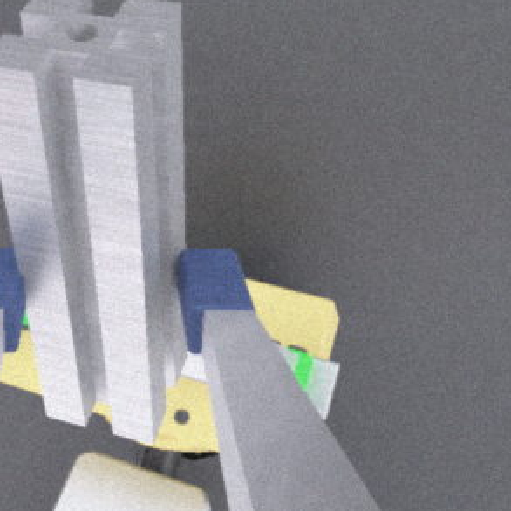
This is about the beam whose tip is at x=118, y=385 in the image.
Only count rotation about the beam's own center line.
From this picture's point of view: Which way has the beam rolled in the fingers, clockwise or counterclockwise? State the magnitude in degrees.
clockwise, 20°
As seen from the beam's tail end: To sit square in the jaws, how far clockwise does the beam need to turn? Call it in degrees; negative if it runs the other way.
-20
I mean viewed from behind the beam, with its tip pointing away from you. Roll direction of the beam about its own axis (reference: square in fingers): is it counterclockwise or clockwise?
clockwise
